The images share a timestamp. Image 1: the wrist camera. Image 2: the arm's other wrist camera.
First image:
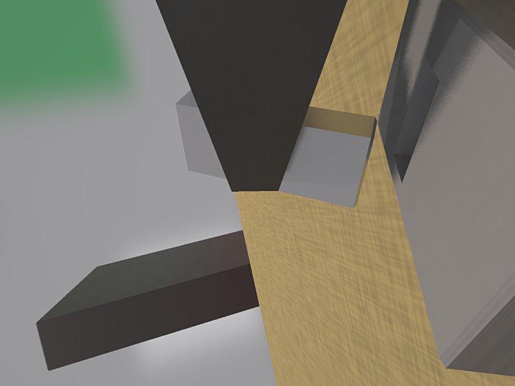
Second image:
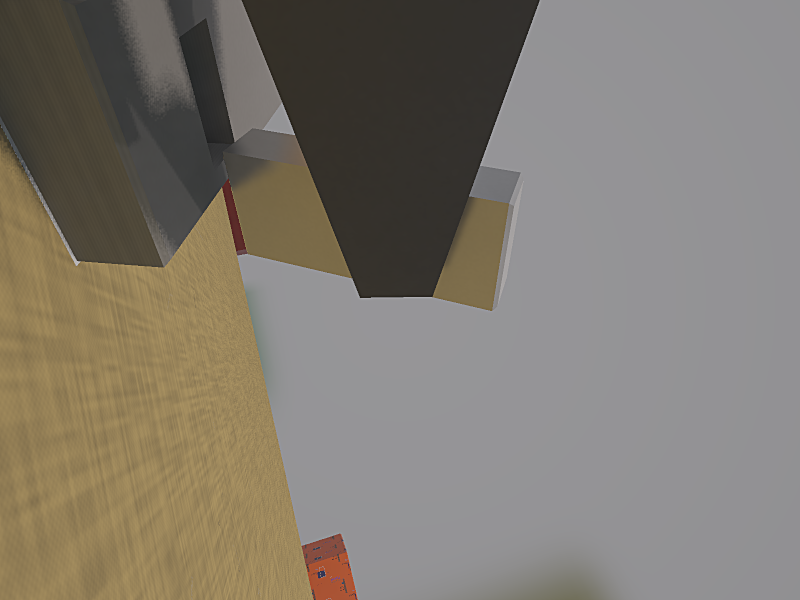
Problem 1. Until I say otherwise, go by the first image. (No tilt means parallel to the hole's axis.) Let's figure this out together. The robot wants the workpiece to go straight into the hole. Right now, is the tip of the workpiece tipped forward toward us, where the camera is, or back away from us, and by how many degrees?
Forward toward us, 11 degrees.
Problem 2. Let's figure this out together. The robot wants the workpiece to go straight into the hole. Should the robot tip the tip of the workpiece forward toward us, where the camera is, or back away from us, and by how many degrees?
Back away from us, 11 degrees.
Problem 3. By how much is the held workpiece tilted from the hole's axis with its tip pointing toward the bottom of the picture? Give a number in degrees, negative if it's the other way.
7
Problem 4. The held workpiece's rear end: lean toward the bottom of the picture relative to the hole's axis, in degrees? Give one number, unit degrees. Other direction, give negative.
-7
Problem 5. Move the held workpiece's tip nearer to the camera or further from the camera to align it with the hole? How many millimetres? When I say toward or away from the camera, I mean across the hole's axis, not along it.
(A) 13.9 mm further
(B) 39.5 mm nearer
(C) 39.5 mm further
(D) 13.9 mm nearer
D
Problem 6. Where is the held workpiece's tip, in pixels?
(366, 165)
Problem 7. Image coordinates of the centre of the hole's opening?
(412, 123)
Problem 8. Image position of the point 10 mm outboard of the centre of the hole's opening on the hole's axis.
(364, 120)
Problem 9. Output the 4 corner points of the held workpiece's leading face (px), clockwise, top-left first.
(377, 121), (373, 139), (356, 205), (360, 185)
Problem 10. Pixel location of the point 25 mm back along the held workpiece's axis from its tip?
(274, 147)
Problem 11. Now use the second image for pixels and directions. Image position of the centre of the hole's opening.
(210, 97)
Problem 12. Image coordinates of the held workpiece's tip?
(246, 193)
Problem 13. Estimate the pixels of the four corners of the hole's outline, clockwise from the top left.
(178, 37), (206, 17), (235, 144), (214, 171)
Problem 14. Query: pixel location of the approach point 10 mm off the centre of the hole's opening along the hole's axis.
(263, 99)
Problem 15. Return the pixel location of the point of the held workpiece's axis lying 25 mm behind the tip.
(365, 216)
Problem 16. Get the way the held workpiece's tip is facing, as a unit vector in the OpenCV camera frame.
[-0.94, -0.22, 0.25]
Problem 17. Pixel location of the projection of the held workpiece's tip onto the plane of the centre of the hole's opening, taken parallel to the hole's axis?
(219, 191)
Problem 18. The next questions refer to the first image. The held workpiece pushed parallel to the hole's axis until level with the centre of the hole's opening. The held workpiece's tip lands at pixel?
(388, 166)
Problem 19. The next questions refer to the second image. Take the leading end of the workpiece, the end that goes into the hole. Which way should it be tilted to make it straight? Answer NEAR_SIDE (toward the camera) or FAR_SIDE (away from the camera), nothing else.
NEAR_SIDE
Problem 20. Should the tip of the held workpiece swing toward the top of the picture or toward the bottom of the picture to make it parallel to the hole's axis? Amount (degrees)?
down, 6 deg
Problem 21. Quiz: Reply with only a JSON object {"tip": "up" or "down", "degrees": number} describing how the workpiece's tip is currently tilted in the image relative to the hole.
{"tip": "up", "degrees": 6}
